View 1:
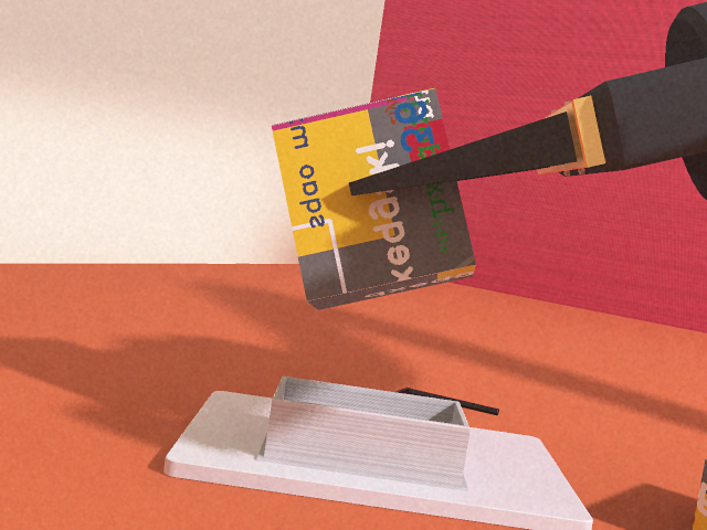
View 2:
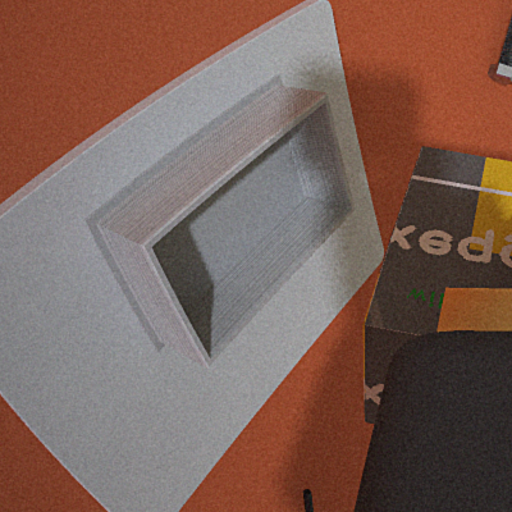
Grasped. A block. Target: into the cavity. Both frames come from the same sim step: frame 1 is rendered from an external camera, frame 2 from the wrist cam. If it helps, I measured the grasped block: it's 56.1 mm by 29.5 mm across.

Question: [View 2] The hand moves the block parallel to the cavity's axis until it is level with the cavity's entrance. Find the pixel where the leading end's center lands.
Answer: x=262, y=231

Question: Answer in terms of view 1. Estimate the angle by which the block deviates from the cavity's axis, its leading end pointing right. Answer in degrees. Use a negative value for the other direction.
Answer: 20.5

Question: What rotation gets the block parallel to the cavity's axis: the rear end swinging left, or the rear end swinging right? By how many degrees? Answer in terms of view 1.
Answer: right, 20.5 degrees

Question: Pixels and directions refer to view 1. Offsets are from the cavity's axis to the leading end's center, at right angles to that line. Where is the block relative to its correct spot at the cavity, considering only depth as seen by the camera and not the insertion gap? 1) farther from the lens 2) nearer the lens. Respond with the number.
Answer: 1

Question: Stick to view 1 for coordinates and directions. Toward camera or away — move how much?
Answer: 0.8 mm toward the camera.

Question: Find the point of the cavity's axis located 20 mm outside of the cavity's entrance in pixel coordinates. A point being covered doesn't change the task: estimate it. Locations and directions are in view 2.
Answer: x=328, y=245

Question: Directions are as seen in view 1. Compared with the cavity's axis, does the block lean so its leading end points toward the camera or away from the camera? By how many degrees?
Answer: toward, 13.3 degrees

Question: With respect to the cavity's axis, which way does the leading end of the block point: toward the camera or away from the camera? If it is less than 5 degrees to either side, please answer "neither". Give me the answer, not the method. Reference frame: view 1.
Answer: toward

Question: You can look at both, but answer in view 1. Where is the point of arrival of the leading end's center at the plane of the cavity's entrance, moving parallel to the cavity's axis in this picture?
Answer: x=376, y=400

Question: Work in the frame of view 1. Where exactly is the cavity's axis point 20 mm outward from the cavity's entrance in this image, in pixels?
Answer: x=379, y=342

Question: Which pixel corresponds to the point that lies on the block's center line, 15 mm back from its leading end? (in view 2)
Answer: x=462, y=286

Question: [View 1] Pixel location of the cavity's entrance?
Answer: x=371, y=400

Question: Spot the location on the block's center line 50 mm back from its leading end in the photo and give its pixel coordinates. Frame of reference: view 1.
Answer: x=362, y=148

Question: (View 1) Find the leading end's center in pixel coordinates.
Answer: x=393, y=289

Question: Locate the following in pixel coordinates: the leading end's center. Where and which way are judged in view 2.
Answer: x=392, y=274

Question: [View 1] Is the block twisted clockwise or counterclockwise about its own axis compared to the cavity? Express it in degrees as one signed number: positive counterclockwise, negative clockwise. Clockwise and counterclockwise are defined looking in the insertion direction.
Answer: -3.5

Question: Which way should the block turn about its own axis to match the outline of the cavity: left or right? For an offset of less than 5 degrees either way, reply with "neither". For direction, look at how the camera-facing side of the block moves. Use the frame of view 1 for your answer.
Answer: neither

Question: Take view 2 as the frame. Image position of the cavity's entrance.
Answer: x=266, y=225

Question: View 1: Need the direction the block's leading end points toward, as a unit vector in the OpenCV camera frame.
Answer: [0.20, 0.97, -0.15]

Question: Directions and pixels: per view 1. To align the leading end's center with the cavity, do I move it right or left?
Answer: left

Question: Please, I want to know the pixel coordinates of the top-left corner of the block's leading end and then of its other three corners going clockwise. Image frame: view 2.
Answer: x=421, y=145, x=412, y=242, x=364, y=422, x=362, y=324
